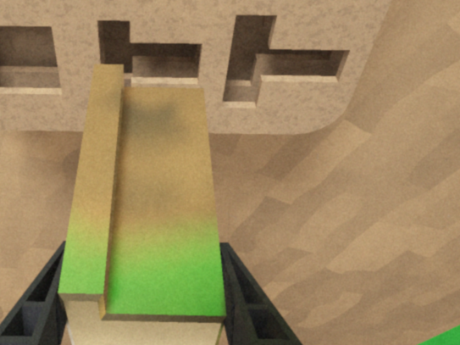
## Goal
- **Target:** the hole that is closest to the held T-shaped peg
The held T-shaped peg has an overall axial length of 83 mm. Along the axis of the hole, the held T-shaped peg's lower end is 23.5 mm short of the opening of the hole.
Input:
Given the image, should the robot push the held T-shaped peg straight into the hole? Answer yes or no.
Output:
Yes. It's lined up and straight, so push it straight in.

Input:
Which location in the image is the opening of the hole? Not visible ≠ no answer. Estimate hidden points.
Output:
(150, 63)

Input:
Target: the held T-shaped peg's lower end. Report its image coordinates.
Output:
(149, 103)

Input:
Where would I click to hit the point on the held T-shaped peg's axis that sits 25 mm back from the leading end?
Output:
(148, 155)

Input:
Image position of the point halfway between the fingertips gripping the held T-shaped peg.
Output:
(145, 259)

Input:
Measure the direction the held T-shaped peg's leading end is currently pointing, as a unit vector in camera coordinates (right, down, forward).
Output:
[0.02, -0.70, 0.71]

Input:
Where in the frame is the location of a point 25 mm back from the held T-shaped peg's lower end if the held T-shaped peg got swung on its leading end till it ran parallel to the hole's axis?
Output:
(148, 155)

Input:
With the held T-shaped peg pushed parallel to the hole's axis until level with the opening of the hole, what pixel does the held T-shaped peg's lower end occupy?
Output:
(150, 64)

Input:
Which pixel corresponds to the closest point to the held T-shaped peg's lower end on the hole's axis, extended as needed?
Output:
(149, 103)
